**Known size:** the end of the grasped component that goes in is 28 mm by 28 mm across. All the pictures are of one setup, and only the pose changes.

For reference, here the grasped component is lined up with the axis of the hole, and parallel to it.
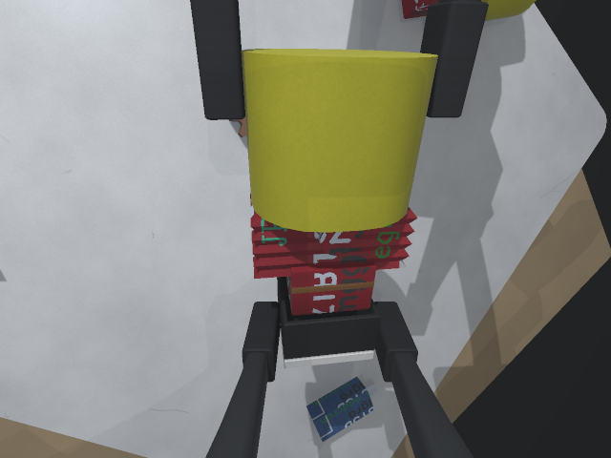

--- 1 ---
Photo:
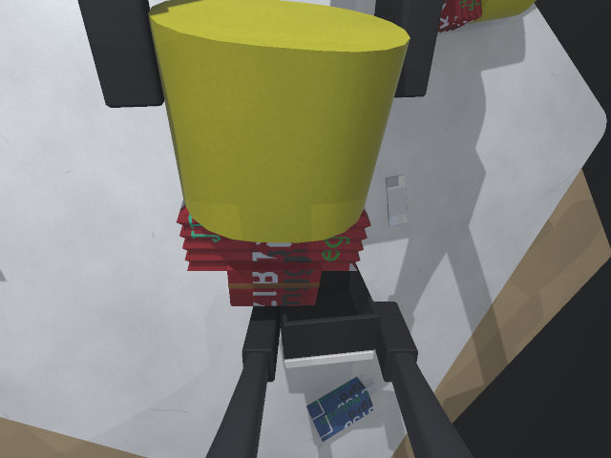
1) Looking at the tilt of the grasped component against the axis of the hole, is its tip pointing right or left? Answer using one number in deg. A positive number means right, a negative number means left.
-4

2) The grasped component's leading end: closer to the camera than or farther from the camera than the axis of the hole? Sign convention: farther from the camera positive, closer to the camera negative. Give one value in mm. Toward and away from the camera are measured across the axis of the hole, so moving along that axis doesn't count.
-3.3

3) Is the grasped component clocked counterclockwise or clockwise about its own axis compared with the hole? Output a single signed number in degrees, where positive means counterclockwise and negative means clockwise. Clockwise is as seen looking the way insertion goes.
-3

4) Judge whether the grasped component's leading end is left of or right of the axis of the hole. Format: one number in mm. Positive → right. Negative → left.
-19.1

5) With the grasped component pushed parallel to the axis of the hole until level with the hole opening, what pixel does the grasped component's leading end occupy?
(273, 293)

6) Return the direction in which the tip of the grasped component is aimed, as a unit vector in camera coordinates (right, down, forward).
[-0.09, 0.74, 0.67]

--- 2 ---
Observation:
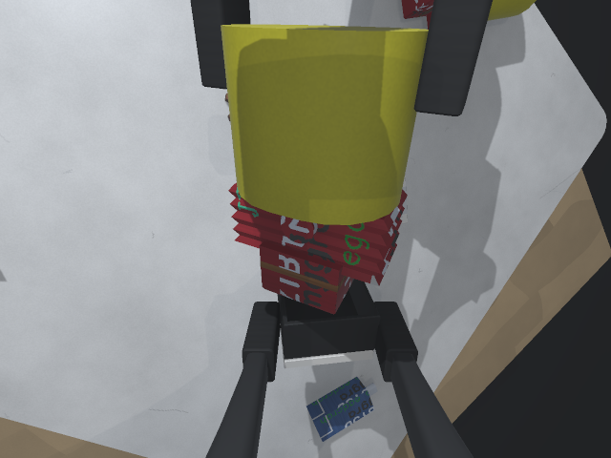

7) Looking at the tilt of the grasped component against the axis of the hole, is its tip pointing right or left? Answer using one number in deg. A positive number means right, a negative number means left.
0

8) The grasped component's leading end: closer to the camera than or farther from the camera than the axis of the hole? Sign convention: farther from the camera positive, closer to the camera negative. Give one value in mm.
-1.6

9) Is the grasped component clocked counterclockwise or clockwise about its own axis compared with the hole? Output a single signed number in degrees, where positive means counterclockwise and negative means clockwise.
-34

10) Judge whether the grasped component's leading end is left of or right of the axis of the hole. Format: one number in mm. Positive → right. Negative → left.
-3.9

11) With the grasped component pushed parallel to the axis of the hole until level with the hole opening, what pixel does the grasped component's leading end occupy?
(313, 290)

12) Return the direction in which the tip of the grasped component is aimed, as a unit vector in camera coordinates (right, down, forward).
[-0.02, 0.84, 0.54]

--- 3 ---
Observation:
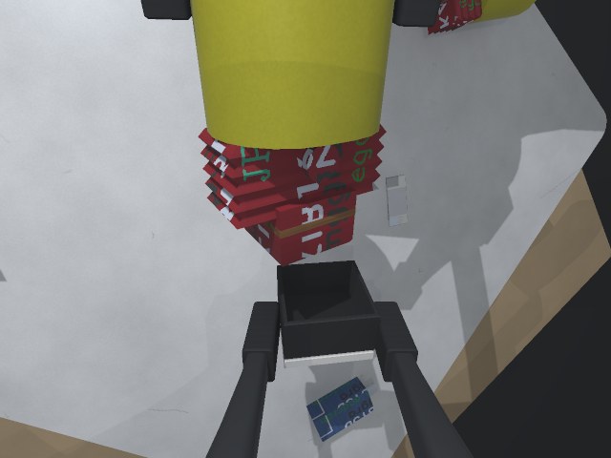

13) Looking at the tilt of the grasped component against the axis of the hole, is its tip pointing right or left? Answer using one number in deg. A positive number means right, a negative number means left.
1

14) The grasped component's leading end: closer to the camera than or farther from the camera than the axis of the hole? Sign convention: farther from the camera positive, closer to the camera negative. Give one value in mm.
0.3

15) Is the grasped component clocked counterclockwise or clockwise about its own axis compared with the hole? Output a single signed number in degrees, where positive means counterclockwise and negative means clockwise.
25

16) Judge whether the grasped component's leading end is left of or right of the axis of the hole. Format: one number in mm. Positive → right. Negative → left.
-10.9

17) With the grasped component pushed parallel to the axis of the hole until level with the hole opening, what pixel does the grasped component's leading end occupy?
(295, 286)

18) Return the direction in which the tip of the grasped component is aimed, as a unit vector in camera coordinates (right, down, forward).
[-0.01, 0.87, 0.50]

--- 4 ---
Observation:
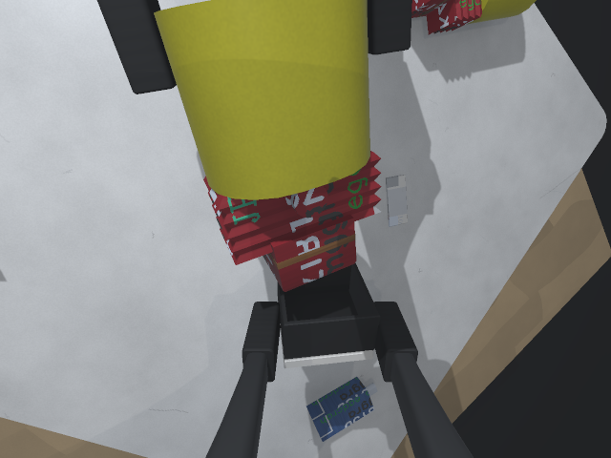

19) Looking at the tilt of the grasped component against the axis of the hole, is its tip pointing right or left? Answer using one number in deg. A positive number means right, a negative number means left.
8

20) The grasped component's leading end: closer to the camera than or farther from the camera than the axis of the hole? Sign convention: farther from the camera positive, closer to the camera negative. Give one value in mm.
2.3

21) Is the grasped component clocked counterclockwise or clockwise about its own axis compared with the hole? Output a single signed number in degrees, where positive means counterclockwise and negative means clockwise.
16

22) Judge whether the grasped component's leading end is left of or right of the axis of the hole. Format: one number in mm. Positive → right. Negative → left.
-7.6

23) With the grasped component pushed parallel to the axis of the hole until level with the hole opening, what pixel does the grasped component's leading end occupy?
(304, 283)

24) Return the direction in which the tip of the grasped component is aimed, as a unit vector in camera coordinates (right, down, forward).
[0.13, 0.83, 0.55]

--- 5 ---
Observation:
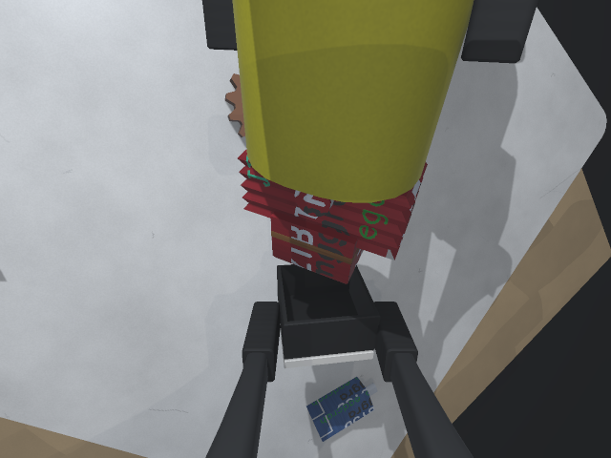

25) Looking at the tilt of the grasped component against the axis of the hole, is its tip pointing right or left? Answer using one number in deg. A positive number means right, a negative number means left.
-2

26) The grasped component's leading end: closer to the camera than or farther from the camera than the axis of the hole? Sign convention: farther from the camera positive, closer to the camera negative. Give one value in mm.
3.4

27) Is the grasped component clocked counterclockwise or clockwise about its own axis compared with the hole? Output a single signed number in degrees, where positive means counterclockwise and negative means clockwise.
-33

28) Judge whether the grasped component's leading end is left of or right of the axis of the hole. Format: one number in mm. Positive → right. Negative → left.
-0.8

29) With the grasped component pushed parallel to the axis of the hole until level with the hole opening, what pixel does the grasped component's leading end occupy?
(322, 282)

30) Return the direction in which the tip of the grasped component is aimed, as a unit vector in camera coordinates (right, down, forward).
[-0.03, 0.74, 0.67]

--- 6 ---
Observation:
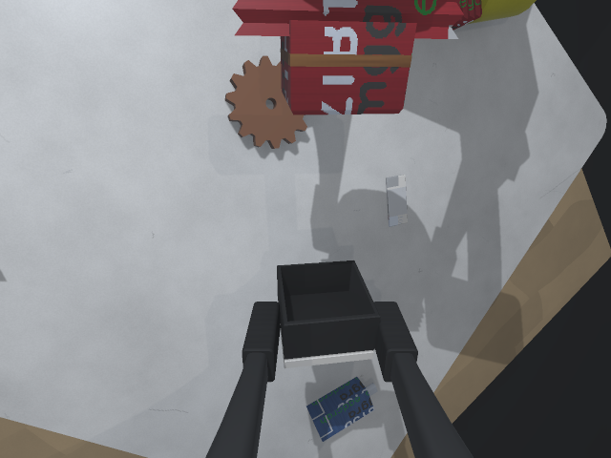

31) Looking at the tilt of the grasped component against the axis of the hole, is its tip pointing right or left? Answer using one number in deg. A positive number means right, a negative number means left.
0

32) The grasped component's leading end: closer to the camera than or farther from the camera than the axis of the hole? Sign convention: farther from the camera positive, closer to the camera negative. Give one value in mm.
-1.5

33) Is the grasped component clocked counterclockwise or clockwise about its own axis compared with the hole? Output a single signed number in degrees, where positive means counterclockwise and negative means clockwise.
0

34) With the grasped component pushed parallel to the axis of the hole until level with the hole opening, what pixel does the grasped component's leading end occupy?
(323, 290)

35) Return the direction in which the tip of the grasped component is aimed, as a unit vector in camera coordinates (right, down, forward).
[-0.02, 0.86, 0.51]
